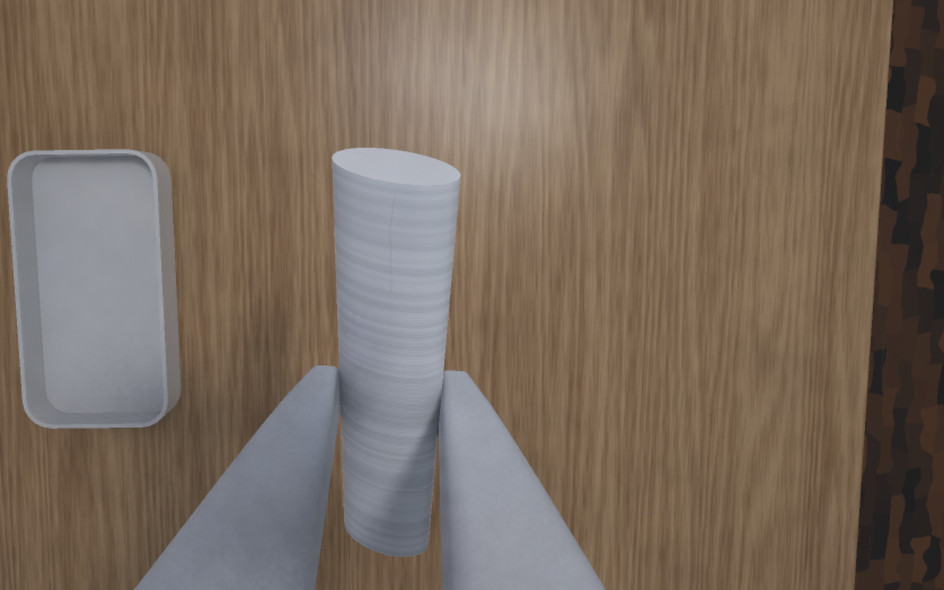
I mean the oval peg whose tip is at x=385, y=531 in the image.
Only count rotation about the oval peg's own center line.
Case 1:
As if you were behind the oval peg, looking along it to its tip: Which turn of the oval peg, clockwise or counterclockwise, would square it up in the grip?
counterclockwise
